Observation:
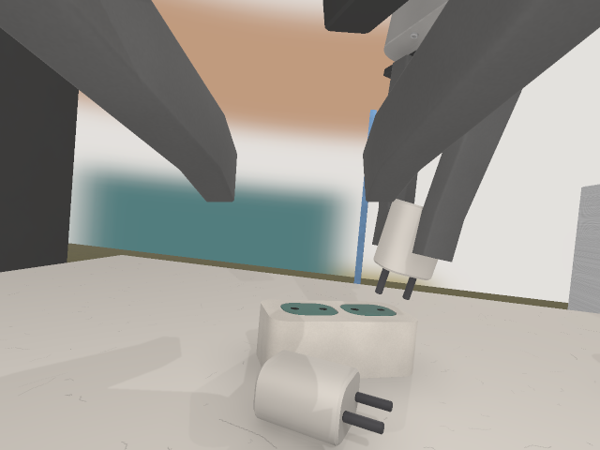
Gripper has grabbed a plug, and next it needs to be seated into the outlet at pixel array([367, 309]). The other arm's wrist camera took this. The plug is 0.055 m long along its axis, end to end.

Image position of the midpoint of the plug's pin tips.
[392, 296]
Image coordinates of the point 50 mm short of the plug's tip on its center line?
[419, 215]
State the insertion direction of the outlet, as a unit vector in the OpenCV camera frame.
[-0.09, 1.00, 0.03]
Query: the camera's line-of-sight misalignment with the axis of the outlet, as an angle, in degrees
76°
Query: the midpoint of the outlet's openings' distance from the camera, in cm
25.6 cm
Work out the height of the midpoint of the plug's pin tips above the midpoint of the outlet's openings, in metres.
0.0160 m
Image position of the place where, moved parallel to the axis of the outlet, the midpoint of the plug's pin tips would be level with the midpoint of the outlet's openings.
[389, 322]
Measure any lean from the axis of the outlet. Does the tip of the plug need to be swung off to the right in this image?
Yes.
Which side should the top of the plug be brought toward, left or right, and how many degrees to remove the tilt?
Left, 13°
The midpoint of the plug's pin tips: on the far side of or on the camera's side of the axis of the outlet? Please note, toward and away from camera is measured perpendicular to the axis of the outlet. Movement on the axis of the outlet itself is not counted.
Camera's side
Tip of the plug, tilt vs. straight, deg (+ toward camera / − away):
-4°
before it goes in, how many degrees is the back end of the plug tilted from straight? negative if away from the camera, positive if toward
+4°
